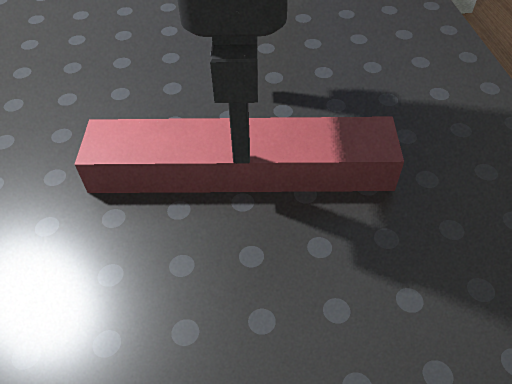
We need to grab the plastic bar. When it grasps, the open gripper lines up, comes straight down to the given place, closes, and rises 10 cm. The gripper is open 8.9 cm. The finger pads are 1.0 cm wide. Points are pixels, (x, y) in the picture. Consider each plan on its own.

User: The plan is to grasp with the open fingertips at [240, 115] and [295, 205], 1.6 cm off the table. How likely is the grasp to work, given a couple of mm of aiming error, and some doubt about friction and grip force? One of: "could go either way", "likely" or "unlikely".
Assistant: unlikely

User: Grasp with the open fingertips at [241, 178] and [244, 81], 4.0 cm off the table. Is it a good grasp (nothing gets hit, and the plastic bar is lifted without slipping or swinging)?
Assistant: No

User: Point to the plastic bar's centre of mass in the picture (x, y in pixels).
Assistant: [240, 154]

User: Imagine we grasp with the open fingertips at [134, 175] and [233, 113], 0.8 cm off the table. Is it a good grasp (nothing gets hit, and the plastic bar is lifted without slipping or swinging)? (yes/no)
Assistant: no

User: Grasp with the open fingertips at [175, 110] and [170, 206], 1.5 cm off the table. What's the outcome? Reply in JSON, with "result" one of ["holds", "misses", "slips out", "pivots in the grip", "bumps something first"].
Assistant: {"result": "holds"}

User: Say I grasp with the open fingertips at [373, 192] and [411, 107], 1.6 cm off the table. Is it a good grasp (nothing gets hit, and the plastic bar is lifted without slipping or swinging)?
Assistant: No.

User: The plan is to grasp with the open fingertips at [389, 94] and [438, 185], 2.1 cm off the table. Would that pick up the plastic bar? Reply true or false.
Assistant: false
